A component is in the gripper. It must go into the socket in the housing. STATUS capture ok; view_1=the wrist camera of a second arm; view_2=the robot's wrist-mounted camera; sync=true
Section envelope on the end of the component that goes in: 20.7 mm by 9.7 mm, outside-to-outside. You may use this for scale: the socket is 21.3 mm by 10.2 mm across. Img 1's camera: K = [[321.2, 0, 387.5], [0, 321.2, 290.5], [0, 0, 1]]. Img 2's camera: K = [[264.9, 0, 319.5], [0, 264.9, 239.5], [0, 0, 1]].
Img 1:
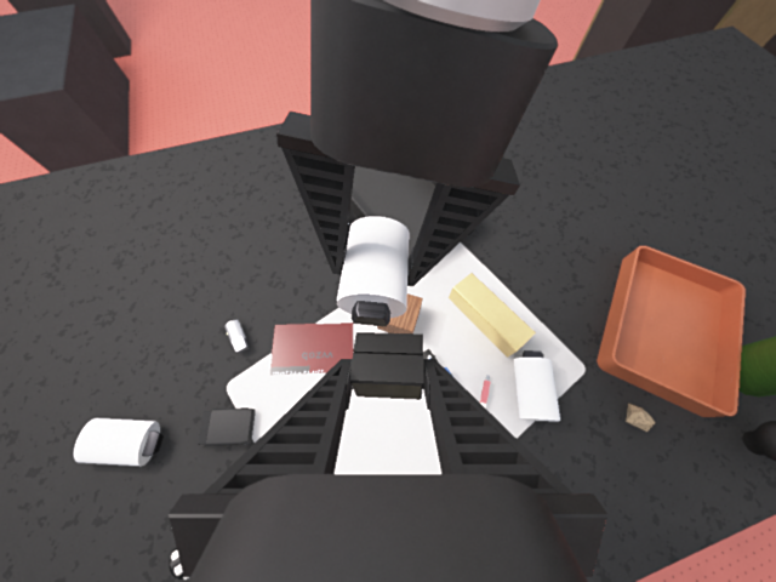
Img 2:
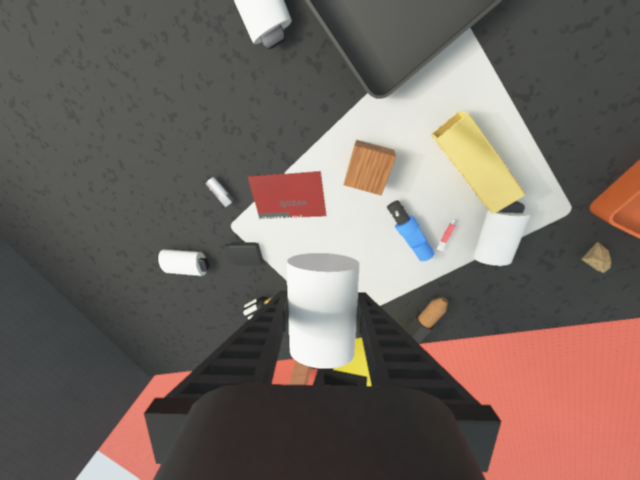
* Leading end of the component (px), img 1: (370, 321)
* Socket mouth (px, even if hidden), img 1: (390, 342)
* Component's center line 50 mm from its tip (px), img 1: (378, 249)
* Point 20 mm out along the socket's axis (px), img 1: (392, 307)
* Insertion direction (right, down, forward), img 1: [-0.06, 0.81, -0.59]
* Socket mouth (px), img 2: (339, 383)
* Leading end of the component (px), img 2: (322, 364)
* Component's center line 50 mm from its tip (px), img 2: (322, 288)
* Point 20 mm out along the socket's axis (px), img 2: (340, 356)
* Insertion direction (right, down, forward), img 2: [0.00, 0.94, 0.33]
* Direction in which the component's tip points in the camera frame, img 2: [0.00, 0.94, 0.33]
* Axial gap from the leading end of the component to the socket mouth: 11.6 mm
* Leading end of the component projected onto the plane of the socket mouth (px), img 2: (321, 379)
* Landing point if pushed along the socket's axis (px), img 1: (367, 342)
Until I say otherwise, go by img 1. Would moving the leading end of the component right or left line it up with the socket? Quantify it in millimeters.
Right, 10.9 mm
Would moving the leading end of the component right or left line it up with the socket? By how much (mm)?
Right, 10.9 mm
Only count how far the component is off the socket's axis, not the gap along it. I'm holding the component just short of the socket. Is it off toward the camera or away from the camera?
It's off away from the camera.
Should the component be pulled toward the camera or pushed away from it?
pulled
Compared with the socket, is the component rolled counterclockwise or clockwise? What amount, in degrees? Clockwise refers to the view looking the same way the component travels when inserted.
Counterclockwise, 7.4°
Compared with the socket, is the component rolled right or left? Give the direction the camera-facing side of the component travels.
Right
